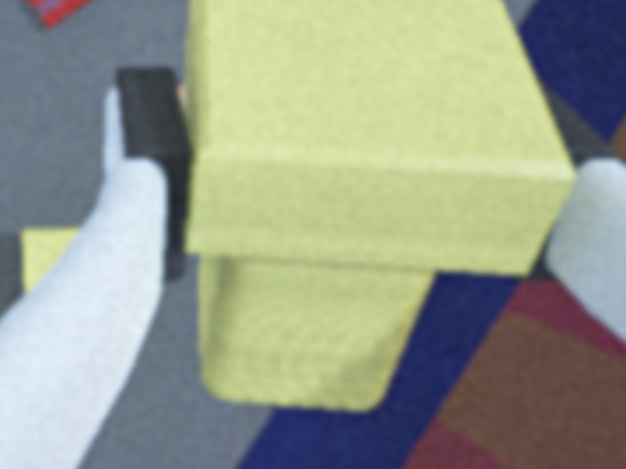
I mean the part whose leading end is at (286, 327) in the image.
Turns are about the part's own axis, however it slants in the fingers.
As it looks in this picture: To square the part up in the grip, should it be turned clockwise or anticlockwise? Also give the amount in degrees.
anticlockwise, 5°
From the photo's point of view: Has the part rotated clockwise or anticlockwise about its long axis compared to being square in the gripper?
clockwise
